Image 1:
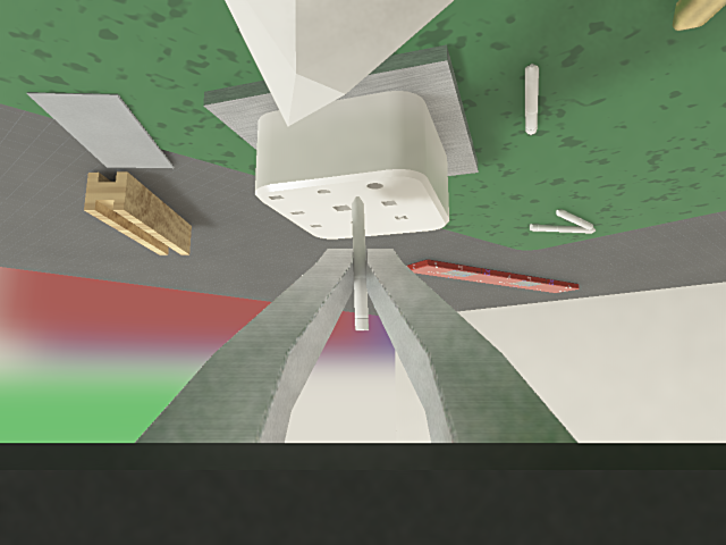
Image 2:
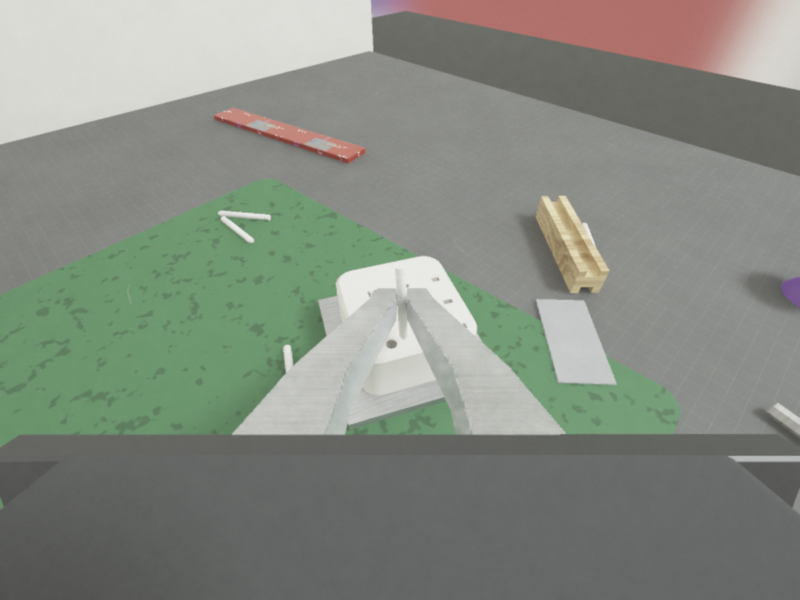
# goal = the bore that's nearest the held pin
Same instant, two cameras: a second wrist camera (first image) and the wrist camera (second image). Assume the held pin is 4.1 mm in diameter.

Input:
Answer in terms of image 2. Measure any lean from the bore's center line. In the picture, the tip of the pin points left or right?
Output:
right
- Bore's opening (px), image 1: [375, 186]
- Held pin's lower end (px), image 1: [357, 196]
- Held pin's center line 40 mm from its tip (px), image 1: [361, 319]
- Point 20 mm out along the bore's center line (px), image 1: [375, 245]
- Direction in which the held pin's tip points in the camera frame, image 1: [-0.03, -0.98, 0.18]
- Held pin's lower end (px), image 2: [403, 338]
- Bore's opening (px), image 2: [391, 344]
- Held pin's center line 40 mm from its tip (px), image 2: [400, 272]
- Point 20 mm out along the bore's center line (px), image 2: [390, 315]
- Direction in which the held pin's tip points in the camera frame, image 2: [0.03, 0.72, 0.69]
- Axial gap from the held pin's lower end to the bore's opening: 3.6 mm
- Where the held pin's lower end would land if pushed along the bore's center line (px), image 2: [403, 343]
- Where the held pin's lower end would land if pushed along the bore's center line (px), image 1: [357, 186]
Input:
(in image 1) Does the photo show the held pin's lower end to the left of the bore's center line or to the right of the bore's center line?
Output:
Left
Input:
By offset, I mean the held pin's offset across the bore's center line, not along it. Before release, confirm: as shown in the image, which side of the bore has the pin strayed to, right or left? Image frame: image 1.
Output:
Left
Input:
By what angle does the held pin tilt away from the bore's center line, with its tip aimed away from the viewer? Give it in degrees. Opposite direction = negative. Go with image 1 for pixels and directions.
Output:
-2
